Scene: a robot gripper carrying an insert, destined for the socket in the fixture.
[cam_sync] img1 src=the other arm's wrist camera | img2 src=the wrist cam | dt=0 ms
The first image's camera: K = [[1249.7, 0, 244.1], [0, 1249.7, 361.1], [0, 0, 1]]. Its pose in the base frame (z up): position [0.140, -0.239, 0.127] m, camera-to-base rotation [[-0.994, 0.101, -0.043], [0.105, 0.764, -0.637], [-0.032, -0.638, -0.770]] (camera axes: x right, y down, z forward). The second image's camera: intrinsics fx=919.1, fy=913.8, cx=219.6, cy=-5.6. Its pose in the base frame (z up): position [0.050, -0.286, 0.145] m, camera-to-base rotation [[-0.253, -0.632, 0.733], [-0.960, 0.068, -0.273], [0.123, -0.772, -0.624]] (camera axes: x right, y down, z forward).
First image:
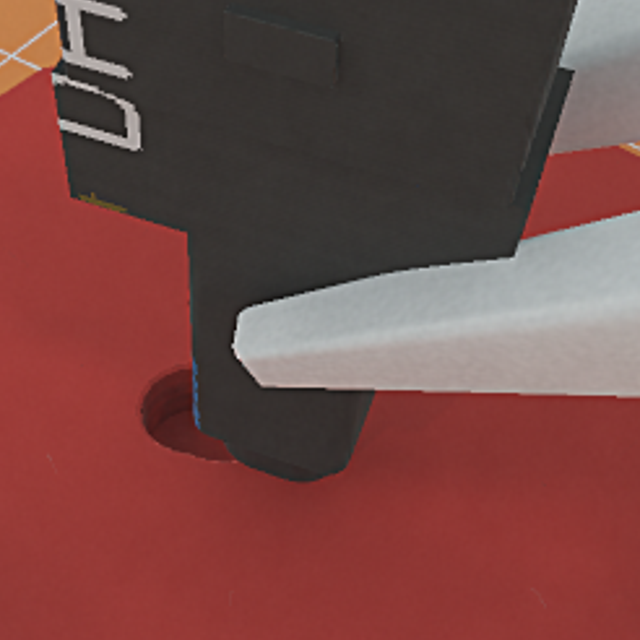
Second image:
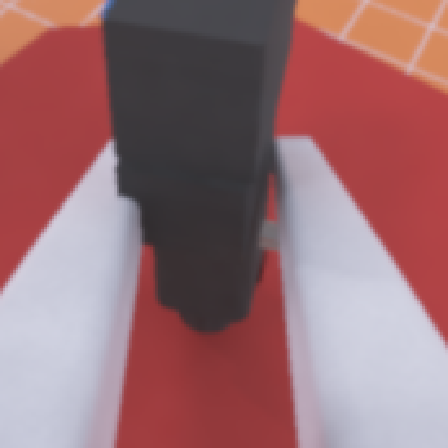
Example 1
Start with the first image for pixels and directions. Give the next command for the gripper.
Swing the insert's back end 2.4° left and 6.6° to the far side, pivoting on its leading end. Move the insert 8 mm left and 5 mm to the far side. Then slide it straight in.
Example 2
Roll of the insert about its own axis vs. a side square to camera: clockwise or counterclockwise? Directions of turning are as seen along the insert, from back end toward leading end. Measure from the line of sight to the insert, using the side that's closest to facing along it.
clockwise
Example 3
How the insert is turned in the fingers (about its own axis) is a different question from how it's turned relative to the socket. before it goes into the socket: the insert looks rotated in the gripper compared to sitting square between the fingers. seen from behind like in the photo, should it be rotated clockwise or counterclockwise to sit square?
counterclockwise
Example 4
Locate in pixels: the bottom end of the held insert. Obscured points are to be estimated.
[284, 438]
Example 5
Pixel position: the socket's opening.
[210, 411]
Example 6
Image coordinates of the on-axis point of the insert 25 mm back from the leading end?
[294, 310]
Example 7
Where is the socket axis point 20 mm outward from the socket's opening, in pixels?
[200, 295]
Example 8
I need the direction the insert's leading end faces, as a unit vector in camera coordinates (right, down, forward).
[-0.01, 0.55, 0.84]
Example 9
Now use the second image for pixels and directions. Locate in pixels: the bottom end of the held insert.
[211, 294]
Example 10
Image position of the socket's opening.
[230, 252]
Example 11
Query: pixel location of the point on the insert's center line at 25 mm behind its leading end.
[213, 207]
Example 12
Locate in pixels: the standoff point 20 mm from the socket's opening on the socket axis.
[247, 178]
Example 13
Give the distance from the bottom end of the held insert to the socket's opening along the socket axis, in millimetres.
1 mm
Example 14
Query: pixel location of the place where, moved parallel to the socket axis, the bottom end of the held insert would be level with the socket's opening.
[210, 297]
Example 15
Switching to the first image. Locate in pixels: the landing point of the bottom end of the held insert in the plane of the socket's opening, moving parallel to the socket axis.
[284, 443]
